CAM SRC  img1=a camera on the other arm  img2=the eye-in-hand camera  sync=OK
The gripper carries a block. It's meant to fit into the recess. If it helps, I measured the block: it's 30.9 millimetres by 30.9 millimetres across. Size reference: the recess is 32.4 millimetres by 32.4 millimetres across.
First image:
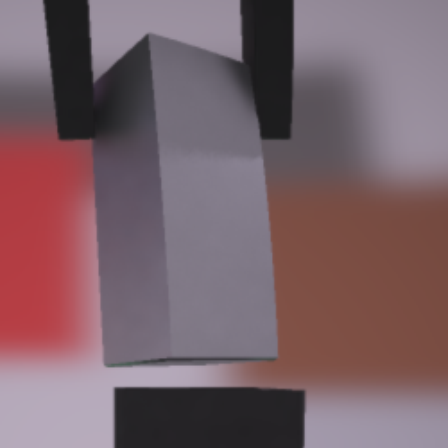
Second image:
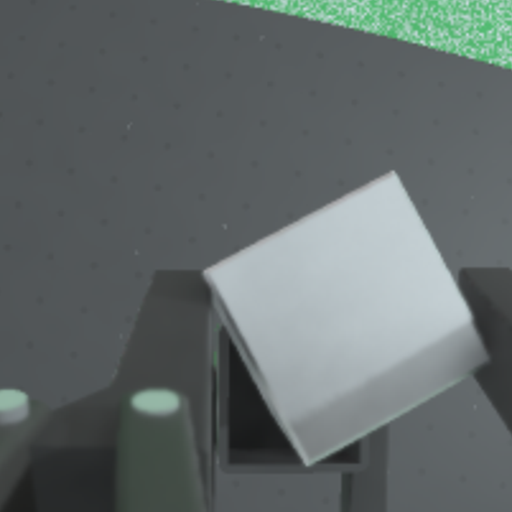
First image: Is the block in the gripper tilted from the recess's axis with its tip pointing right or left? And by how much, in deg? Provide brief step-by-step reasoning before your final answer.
Tip at (188, 363)
50 mm back along its center line: (176, 170)
If it were straight, that would be at (184, 169)
The difference has a component of 8.0 px left
At about 3.98 px/mm, that's 8.0 / 3.98 = 2.0 mm
Its tail end leans asin(2.0 / 50) = 2° that way, so its tip points right
Answer: right, 2 degrees
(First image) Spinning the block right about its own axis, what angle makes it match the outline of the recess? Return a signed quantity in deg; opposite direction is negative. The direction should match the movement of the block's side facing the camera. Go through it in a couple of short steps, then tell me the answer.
Across its tip, its midline runs from (137, 364) to (234, 363)
Matched to the recess, that would run from (128, 365) to (247, 361)
So it's rolled about 28° right
Answer: -28
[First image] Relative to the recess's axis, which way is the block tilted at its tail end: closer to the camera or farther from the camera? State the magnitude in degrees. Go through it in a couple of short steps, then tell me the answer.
If it were straight, the block would be seen about 92° from end-on
It's seen about 92° from end-on
Its tail end leans 92 - 92 = 0°
Answer: 0 degrees
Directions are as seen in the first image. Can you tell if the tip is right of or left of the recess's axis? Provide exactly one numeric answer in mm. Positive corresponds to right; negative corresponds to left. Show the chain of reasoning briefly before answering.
Tip at (188, 363), recess at (199, 387)
Gap along the axis ≈ 5.7 mm
Pushed straight in, it lands at (189, 386)
Its miss has a component of 10.4 px left
Scale that way ≈ 4.34 px/mm
Offset = 10.4 / 4.34 = 2.4 mm
Answer: -2.4
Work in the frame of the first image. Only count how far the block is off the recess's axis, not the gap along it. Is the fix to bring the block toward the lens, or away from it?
Toward the lens, 17.4 mm.
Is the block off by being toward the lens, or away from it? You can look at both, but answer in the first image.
Away from the lens, 17.4 mm.
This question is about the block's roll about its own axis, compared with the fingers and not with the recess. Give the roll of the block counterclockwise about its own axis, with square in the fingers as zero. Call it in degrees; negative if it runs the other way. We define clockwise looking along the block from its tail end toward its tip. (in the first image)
+28
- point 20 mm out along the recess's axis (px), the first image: (198, 295)
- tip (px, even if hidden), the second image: (299, 325)
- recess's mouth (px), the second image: (295, 398)
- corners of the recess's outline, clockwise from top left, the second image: (228, 330), (361, 330), (360, 463), (228, 464)
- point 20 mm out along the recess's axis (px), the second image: (307, 405)
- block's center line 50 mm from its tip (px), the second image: (326, 321)
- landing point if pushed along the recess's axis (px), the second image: (296, 325)
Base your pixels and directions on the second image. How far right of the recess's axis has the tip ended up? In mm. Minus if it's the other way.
+0.1
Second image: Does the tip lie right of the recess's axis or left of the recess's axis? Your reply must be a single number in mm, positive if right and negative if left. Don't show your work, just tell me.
+0.1
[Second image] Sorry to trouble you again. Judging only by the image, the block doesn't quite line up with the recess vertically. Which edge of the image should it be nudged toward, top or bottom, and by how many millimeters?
Bottom, 17.6 mm
